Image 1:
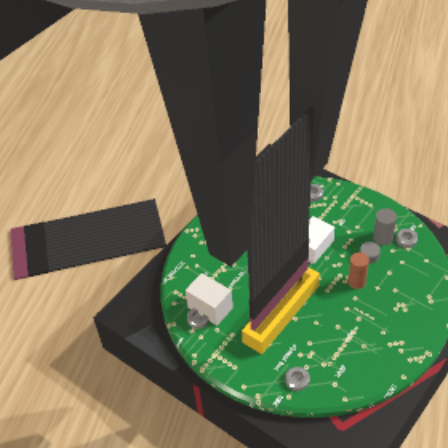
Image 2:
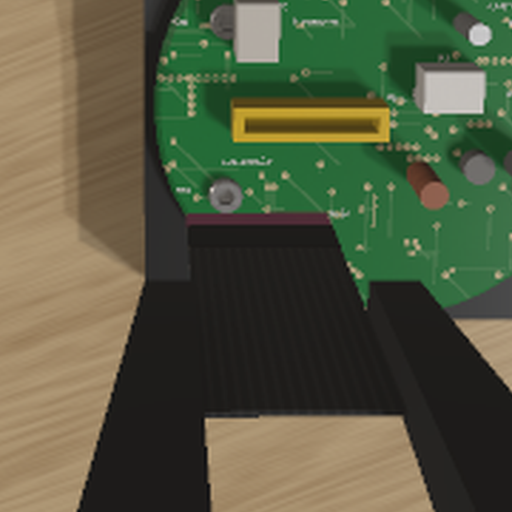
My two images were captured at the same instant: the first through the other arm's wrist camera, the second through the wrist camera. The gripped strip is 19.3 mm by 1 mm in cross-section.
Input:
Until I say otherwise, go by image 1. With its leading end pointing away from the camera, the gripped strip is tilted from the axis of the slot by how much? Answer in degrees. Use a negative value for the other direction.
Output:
0

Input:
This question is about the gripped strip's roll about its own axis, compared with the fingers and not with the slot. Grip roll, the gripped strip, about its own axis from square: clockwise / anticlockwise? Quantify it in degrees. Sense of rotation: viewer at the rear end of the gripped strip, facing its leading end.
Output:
0 degrees

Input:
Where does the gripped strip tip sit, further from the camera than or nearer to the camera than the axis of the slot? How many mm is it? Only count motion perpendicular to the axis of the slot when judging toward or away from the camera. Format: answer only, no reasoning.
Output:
Nearer, 12 mm

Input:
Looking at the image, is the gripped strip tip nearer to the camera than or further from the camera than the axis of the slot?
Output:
Nearer
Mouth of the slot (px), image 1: (281, 301)
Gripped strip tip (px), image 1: (280, 298)
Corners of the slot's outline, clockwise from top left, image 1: (302, 270), (309, 274), (259, 333), (252, 329)
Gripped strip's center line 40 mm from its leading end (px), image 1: (280, 156)
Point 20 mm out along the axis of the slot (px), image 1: (281, 246)
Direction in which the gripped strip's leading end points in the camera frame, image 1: [0.06, 0.65, 0.76]
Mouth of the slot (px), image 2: (311, 125)
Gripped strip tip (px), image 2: (256, 216)
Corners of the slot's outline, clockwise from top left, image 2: (245, 118), (378, 118), (378, 132), (244, 132)
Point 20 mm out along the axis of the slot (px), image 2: (334, 174)
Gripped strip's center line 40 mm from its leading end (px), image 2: (298, 389)
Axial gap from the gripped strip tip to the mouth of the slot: 18 mm
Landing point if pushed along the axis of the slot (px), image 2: (245, 166)
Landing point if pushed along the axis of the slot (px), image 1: (280, 345)
